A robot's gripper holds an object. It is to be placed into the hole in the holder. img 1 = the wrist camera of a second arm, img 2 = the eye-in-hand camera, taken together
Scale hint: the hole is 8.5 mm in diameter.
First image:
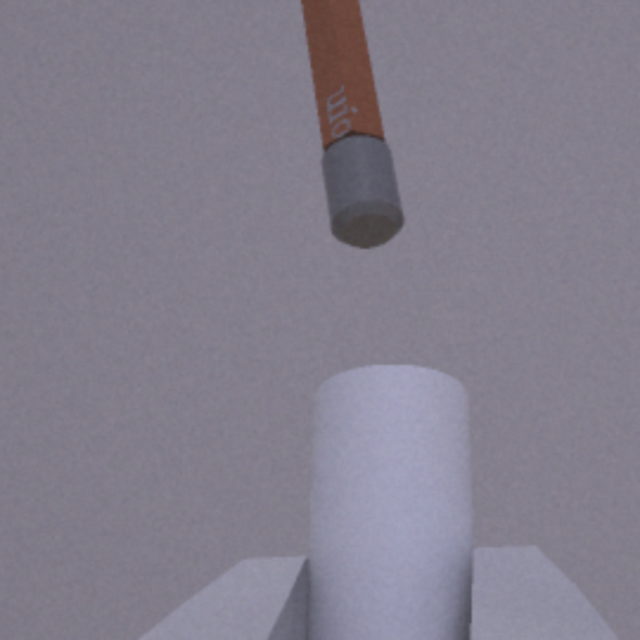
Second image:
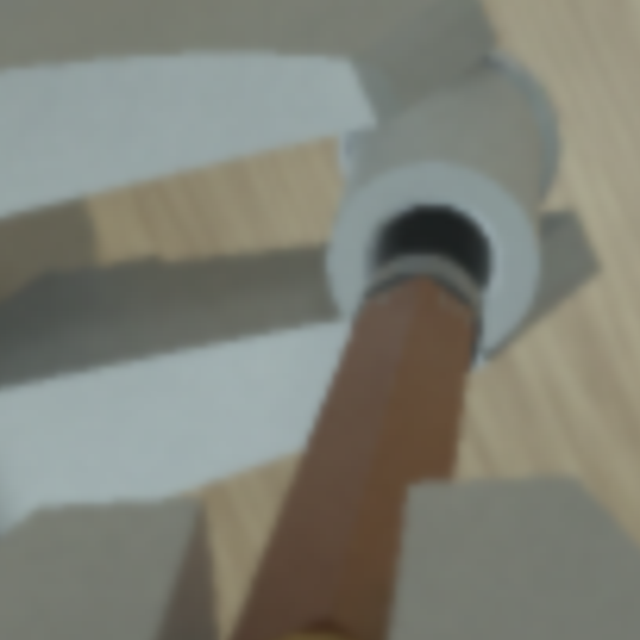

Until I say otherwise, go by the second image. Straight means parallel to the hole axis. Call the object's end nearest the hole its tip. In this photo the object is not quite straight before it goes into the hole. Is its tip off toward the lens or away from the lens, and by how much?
Away from the lens, 9°
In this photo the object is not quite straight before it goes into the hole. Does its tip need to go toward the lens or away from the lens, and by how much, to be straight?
Toward the lens, 9°
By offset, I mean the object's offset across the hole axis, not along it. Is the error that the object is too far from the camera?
No
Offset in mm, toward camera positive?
2.8 mm
